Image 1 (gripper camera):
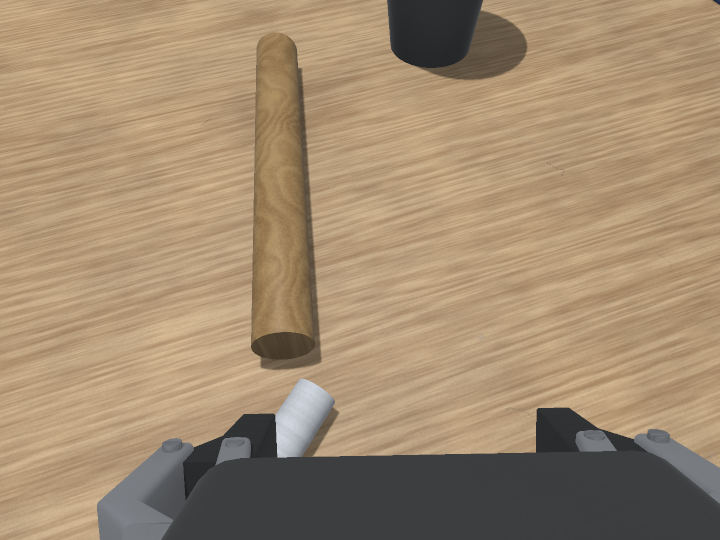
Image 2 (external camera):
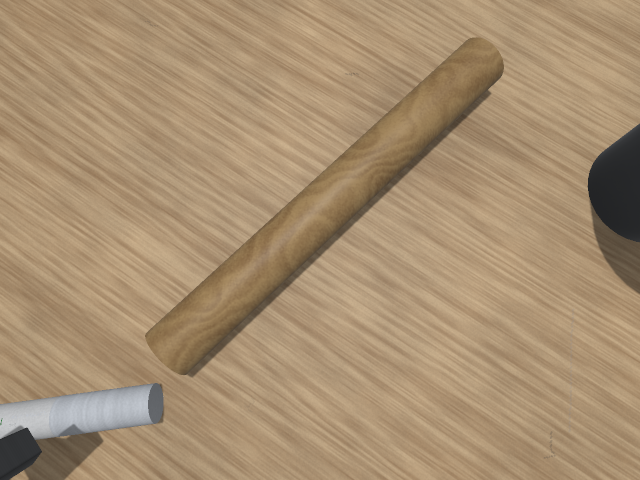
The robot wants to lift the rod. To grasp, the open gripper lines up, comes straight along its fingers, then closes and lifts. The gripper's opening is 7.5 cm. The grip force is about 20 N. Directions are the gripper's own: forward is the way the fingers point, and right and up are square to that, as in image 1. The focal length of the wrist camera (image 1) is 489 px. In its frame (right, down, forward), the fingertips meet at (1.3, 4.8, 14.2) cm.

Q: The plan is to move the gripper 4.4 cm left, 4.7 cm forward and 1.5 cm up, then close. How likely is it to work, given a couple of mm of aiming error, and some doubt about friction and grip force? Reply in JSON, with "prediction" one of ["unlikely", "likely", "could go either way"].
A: {"prediction": "could go either way"}
